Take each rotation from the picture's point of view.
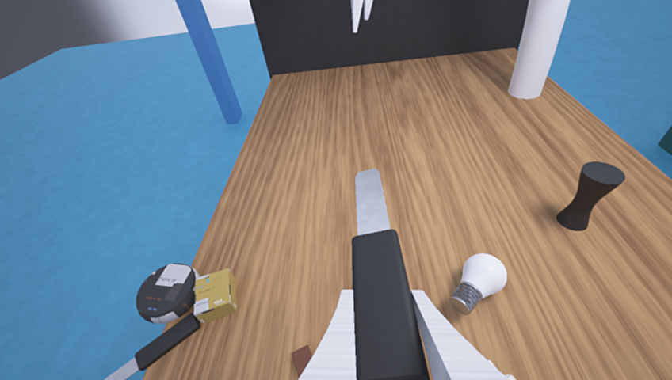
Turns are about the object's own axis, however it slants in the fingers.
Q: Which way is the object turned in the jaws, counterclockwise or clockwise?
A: counterclockwise
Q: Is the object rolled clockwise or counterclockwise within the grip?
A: counterclockwise
